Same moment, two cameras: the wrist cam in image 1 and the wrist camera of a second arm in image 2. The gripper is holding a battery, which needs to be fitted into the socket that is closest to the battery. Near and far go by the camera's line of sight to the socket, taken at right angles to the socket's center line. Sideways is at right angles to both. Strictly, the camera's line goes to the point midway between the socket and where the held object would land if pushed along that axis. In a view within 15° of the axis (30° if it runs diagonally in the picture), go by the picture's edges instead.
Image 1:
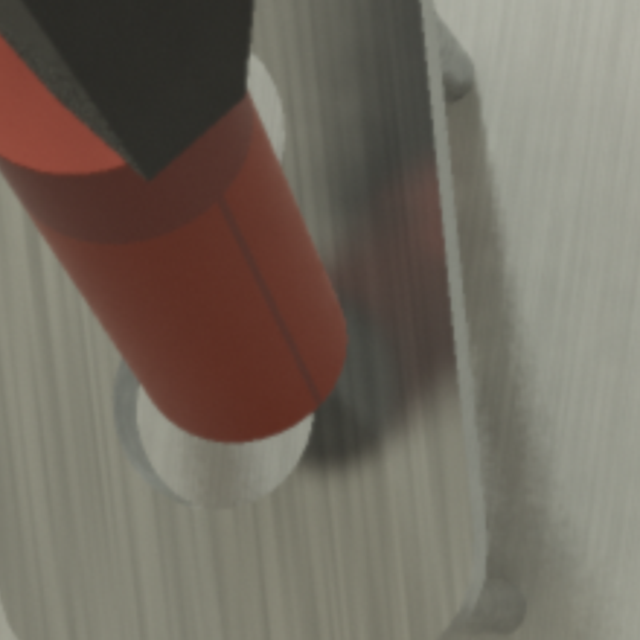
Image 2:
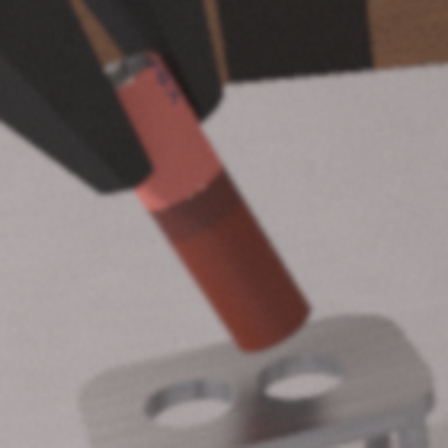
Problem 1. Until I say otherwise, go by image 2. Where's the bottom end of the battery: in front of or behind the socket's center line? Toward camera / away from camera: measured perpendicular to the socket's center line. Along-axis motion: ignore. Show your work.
Image 2: tip at (275, 328), socket at (301, 375)
Image 1: tip at (244, 350), socket at (212, 404)
Let g be the gap along the axis, d the offset away from image 2's camera, and s the offset to the right in image 2
s ≈ -3.0 mm
In image 2 it looks 8.5 mm out along the axis: 0.87 g + 0.49 d = 8.5
In image 1 it looks -1.0 mm out along the axis: 0.37 g - 0.9 d - 0.23 s = -1.0
Solving: g = 7.1 mm, d = 4.8 mm
Final answer: behind
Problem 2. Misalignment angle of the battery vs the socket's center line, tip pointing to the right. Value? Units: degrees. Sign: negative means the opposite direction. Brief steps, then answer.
Tip at (275, 328)
50 mm back along its center line: (114, 75)
If it were straight, that would be at (230, 44)
The difference has a component of 121.0 px to the left
At about 6.68 px/mm, that's 121.0 / 6.68 = 18.1 mm
Its tail end leans asin(18.1 / 50) = 21° that way, so its tip points to the right
Final answer: 21
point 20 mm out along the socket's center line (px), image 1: (92, 360)
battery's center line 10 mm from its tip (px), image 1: (200, 267)
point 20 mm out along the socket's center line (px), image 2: (285, 270)
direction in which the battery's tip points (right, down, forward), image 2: [0.39, 0.77, 0.51]
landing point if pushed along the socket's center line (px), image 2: (281, 364)
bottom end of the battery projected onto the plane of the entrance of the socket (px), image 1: (279, 366)
